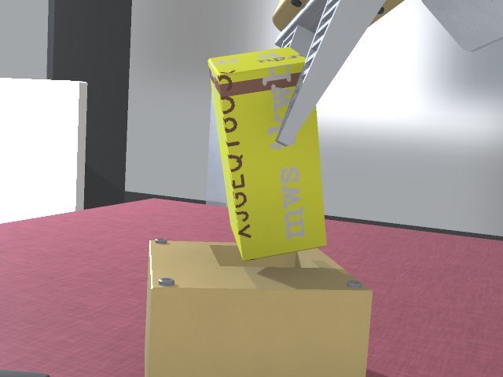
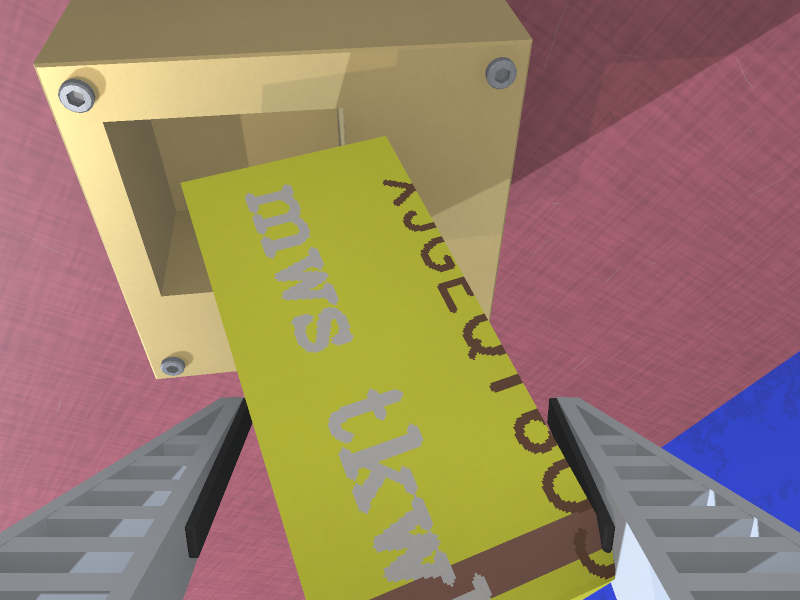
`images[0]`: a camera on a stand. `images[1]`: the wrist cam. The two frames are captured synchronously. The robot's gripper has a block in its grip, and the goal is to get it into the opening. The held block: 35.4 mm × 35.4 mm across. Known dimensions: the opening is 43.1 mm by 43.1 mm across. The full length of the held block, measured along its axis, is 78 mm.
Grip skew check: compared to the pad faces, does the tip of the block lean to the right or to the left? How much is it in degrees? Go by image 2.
left, 22 degrees
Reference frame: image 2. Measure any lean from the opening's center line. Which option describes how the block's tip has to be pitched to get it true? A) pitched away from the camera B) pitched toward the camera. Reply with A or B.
A
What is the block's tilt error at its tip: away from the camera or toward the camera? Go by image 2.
The tip is off by 11° toward the camera.
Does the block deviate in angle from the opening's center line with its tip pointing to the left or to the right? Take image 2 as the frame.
left
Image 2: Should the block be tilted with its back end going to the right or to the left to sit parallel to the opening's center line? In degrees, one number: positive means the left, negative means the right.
+16
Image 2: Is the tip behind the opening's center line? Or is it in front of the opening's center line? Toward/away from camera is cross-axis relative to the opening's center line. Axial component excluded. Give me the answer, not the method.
in front
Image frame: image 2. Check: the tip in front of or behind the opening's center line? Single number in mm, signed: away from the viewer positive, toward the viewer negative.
-5
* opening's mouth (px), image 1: (261, 255)
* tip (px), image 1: (276, 236)
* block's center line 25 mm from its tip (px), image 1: (270, 183)
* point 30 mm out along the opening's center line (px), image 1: (265, 190)
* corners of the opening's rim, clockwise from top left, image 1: (209, 244), (296, 247), (319, 268), (219, 266)
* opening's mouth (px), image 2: (243, 211)
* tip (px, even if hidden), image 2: (293, 224)
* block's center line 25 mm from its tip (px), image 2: (336, 329)
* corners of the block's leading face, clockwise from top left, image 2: (185, 181), (379, 137), (373, 255), (219, 298)
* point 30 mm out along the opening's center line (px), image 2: (238, 314)
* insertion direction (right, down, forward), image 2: [-0.14, -0.69, 0.71]
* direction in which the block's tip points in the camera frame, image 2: [-0.38, -0.78, 0.50]
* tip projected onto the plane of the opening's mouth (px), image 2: (292, 190)
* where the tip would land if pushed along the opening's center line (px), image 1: (274, 261)
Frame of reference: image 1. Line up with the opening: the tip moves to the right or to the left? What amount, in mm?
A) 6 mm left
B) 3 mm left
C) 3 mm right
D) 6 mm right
A
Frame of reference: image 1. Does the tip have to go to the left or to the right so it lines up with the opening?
left
